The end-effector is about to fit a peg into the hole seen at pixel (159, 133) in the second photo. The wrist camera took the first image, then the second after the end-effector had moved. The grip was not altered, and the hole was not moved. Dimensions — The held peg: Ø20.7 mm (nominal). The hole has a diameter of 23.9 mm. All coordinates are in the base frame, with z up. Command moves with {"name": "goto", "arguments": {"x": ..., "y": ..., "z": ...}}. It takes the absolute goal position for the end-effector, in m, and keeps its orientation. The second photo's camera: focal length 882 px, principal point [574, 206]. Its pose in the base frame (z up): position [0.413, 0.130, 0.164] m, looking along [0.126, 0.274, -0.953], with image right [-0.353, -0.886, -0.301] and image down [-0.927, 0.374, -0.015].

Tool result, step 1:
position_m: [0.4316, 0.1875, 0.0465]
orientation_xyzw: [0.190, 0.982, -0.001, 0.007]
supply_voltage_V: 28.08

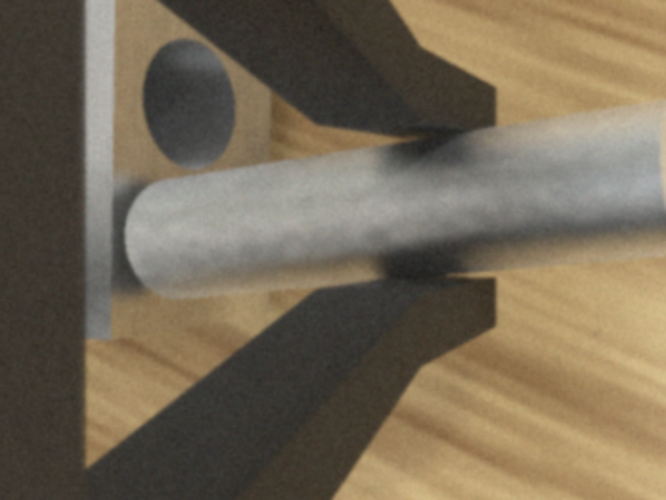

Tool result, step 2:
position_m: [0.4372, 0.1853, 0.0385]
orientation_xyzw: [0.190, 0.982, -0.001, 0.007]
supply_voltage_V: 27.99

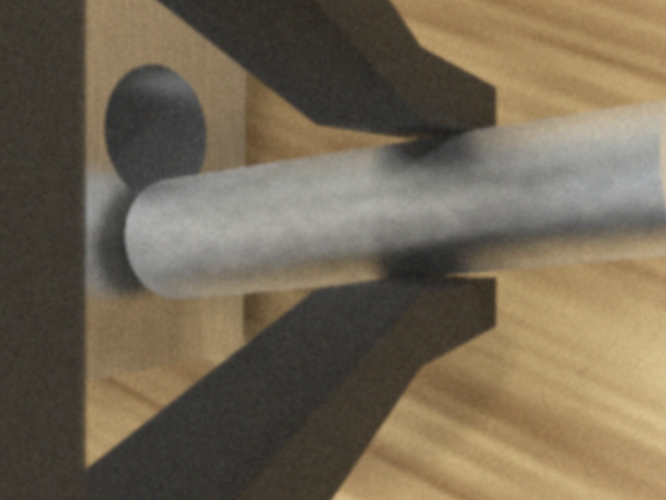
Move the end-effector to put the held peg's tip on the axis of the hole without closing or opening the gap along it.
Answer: {"name": "goto", "arguments": {"x": 0.4543, "y": 0.1784, "z": 0.0385}}
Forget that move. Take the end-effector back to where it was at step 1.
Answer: {"name": "goto", "arguments": {"x": 0.4316, "y": 0.1875, "z": 0.0465}}
